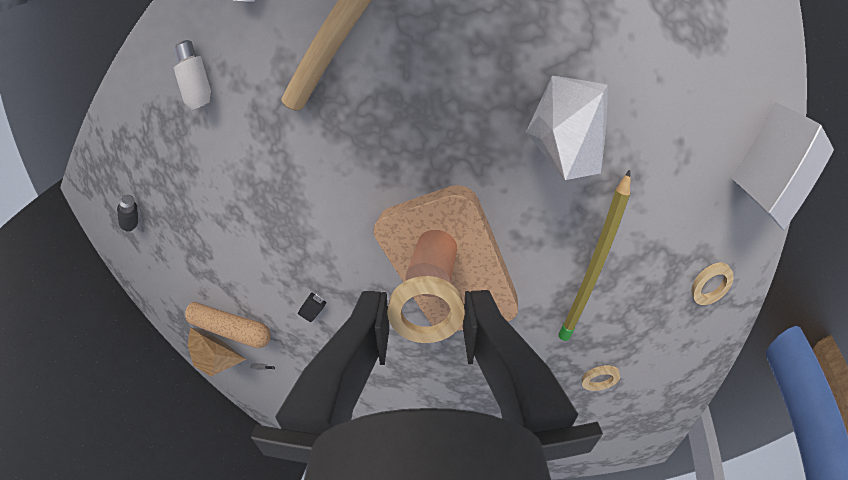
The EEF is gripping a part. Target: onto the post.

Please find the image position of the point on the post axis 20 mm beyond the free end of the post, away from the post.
(419, 310)

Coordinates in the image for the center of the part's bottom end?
(425, 307)

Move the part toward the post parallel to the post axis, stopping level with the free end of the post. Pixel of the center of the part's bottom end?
(430, 291)

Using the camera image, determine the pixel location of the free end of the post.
(427, 280)

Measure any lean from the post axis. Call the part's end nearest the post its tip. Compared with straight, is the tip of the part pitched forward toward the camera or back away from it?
The tip is pitched back away from the camera.

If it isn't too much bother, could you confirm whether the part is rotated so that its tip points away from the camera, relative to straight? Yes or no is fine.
Yes

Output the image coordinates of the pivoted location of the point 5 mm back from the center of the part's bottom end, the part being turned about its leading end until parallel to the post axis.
(423, 315)

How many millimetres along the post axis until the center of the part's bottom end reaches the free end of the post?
11.2 mm

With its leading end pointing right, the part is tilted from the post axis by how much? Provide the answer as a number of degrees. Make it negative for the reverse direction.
-9

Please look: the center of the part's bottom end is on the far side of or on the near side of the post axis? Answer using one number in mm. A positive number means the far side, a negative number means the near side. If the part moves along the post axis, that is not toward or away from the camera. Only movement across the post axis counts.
7.1

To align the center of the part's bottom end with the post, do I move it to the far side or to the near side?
Near side

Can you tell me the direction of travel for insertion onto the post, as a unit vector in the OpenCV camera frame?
[0.20, -0.57, 0.80]

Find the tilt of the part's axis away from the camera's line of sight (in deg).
36

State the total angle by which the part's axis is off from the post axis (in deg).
16
